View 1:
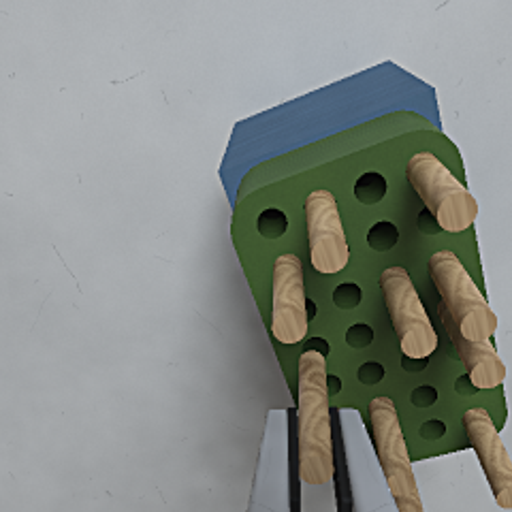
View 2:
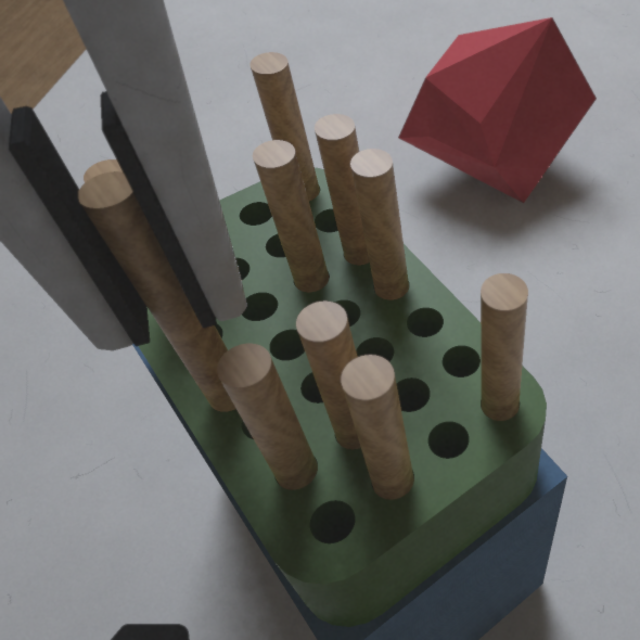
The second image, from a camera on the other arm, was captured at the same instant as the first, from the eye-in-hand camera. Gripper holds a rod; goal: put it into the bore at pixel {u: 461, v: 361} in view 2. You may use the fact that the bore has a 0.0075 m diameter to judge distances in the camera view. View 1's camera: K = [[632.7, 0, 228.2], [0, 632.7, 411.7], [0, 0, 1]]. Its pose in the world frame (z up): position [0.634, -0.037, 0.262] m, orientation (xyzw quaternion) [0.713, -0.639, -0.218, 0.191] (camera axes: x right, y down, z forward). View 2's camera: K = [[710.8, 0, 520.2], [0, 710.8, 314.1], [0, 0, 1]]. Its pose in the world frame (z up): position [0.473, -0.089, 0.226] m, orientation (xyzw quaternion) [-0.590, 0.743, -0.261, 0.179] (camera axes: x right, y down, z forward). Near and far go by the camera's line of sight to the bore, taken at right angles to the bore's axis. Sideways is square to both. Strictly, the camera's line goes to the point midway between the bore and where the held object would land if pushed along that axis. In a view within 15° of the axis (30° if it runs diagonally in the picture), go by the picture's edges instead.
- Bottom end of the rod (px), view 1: (311,362)
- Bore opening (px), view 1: (468,384)
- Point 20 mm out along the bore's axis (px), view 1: (488,425)
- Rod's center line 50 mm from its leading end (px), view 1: (315,469)
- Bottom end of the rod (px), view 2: (229,395)
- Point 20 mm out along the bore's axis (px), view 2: (458,298)
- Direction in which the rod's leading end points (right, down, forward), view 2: [0.00, 0.63, 0.78]
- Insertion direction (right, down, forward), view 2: [-0.04, 0.60, 0.80]
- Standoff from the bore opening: 0.3 mm
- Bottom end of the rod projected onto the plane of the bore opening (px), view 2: (229,396)
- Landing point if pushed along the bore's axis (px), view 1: (311,362)
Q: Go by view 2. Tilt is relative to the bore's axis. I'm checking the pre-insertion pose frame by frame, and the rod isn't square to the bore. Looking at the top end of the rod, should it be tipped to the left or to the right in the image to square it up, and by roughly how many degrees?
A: To the right, about 2°
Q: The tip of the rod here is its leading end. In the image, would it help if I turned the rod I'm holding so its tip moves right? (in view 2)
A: No
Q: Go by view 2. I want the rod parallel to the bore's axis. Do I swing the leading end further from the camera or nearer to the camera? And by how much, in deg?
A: Further, 3°
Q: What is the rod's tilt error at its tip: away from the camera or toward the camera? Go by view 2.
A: The tip is off by 3° toward the camera.
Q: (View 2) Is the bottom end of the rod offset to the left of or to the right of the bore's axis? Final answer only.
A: Left
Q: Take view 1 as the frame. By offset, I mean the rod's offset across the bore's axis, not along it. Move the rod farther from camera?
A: Yes
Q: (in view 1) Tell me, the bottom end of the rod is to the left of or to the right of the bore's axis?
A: Left
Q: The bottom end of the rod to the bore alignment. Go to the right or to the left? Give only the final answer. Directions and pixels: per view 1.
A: Right
